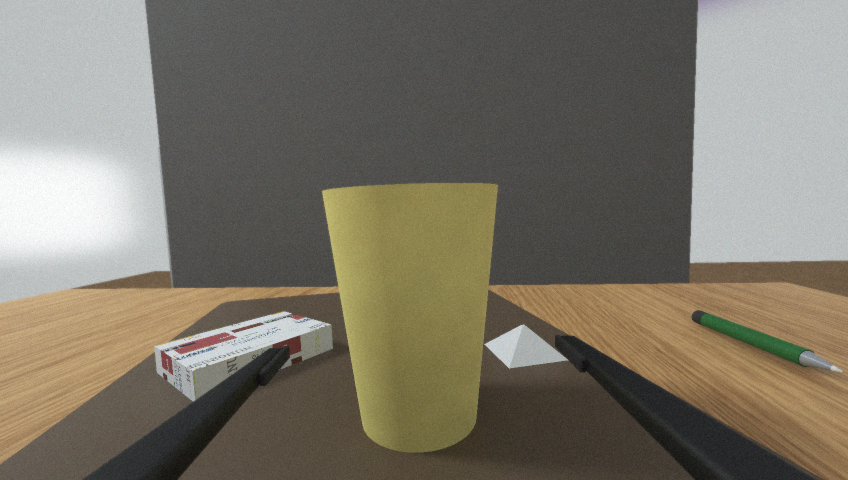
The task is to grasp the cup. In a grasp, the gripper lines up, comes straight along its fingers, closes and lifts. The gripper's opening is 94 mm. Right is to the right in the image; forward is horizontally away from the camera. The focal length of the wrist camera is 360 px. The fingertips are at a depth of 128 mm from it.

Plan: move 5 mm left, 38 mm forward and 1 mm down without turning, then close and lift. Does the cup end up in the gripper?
Yes

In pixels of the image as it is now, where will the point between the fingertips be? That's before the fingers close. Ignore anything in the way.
[412, 316]

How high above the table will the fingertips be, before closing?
52 mm

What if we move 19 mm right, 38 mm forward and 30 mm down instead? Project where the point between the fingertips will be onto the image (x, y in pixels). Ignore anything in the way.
[466, 376]

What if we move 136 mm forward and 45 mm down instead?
[425, 334]

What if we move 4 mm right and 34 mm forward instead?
[432, 316]

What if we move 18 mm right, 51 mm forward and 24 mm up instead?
[458, 257]

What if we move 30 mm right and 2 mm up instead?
[508, 337]

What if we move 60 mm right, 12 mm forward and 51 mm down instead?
[578, 453]

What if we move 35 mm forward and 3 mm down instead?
[423, 323]
